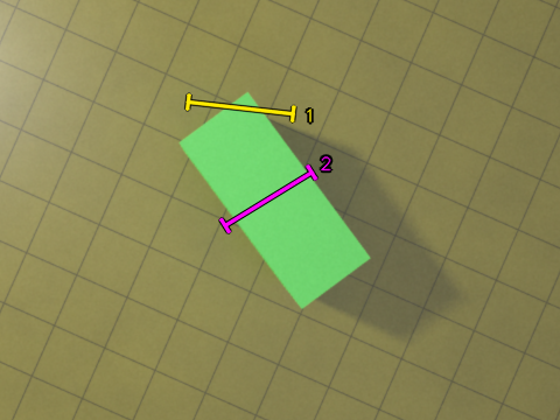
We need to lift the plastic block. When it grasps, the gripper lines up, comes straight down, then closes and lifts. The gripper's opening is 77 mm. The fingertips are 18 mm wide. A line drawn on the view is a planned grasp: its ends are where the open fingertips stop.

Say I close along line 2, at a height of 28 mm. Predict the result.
It's held firmly, and lifts cleanly.
